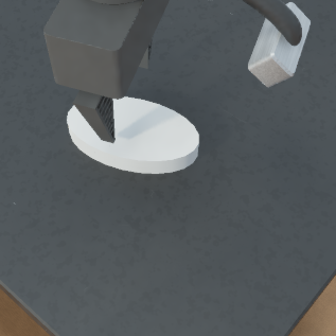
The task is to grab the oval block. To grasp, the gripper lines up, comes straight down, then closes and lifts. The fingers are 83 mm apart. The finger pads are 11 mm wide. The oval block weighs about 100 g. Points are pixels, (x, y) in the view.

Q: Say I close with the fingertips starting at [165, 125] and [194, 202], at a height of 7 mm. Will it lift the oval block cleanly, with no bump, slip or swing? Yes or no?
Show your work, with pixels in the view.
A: Way in: a finger hits the oval block at [159, 118].
Answer: No
